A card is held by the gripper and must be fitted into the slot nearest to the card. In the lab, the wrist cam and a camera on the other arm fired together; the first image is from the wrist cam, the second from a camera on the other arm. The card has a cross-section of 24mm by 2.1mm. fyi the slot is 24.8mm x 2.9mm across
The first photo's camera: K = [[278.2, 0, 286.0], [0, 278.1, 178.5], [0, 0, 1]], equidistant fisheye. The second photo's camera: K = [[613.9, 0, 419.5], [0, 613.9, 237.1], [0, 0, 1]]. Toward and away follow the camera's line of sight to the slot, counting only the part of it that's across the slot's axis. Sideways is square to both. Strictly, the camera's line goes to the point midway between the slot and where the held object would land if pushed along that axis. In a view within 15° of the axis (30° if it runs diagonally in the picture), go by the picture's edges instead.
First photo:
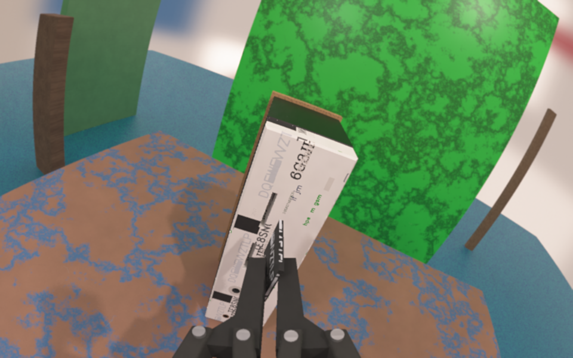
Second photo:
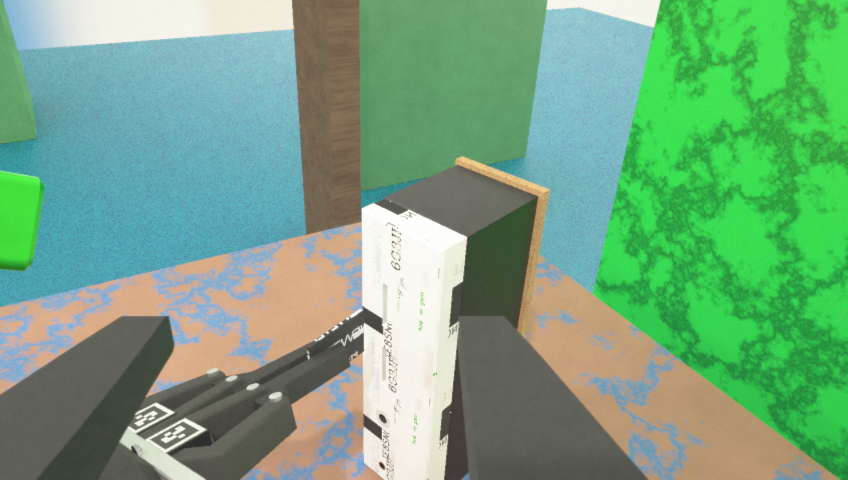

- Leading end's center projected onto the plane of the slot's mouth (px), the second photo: (391, 312)
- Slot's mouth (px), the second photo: (384, 305)
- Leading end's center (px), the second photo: (362, 330)
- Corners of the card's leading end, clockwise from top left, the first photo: (279, 219), (283, 220), (267, 252), (263, 251)
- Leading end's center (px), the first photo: (273, 236)

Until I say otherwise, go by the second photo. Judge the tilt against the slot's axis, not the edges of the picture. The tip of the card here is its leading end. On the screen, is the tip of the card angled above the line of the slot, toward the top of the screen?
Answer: Yes

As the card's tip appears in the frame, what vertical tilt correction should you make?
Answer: Tip tilted down

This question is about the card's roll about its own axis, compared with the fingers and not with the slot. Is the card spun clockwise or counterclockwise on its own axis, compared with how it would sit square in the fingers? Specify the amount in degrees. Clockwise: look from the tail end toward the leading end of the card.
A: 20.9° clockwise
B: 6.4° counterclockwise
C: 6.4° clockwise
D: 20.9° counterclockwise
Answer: A
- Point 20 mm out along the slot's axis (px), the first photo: (264, 233)
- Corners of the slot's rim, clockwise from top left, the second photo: (382, 283), (387, 285), (386, 327), (382, 324)
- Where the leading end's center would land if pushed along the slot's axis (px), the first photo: (275, 215)
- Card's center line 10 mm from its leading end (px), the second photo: (347, 341)
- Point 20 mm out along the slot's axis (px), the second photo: (353, 324)
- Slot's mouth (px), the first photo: (267, 210)

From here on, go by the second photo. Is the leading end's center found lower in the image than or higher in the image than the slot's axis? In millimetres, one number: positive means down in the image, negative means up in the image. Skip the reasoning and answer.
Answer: +4.3

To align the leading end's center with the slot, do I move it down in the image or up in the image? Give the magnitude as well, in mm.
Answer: Up, 4.3 mm
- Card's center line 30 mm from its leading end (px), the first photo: (271, 283)
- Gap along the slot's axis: 19.0 mm
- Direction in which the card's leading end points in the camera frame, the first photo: [-0.02, -0.51, 0.86]

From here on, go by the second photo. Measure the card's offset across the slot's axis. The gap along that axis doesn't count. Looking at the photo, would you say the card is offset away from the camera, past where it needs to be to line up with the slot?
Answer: No

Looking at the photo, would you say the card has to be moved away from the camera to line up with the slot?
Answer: Yes
